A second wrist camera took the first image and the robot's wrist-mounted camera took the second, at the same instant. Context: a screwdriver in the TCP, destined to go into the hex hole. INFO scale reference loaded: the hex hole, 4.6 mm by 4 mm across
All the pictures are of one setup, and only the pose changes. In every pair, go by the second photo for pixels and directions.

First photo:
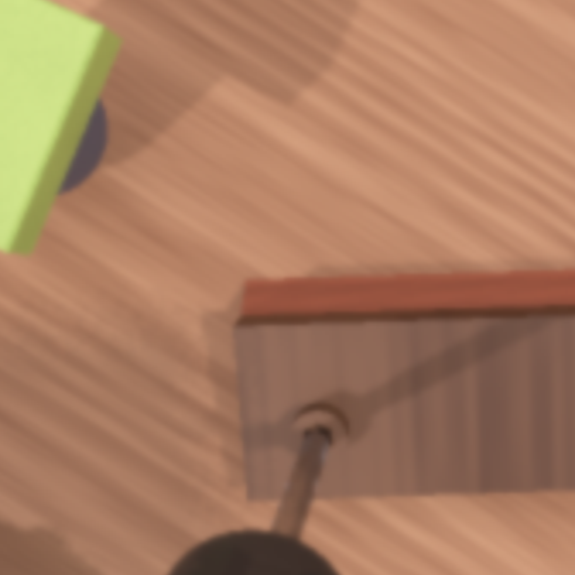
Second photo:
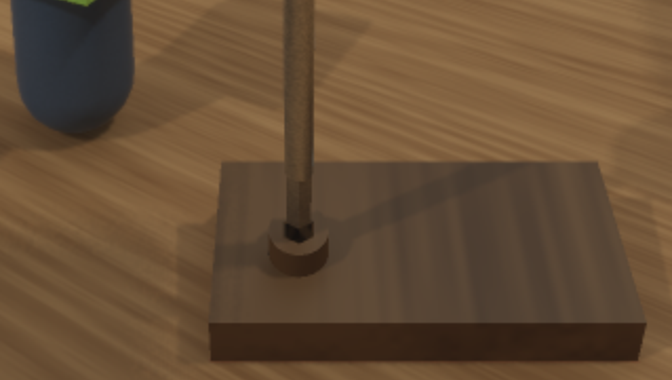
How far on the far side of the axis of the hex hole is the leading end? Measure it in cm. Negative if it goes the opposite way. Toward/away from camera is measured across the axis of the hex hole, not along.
0.00
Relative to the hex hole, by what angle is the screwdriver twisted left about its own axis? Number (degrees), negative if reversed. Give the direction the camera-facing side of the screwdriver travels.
0
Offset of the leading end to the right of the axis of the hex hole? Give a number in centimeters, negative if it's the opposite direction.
0.00
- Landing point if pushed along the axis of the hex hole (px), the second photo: [298, 229]

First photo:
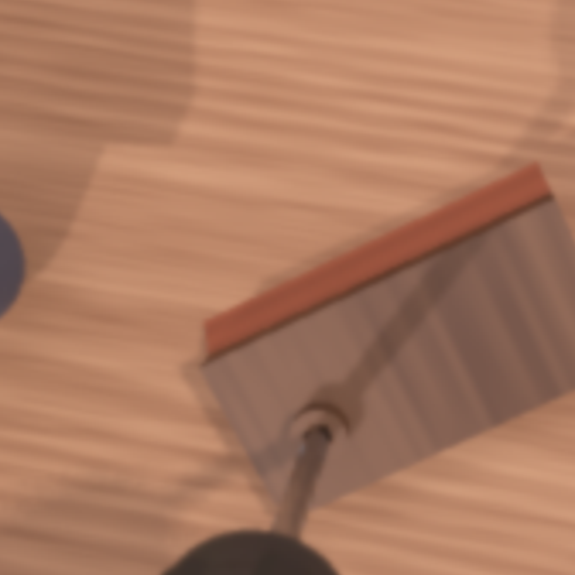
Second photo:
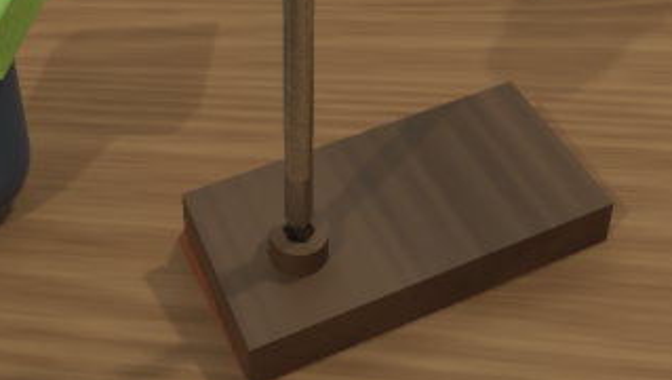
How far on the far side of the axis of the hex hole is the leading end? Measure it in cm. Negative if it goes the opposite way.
-0.01
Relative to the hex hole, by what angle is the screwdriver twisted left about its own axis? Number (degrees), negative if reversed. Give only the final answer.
0
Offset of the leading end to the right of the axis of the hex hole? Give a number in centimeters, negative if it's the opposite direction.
-0.01
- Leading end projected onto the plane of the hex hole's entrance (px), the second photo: [298, 230]
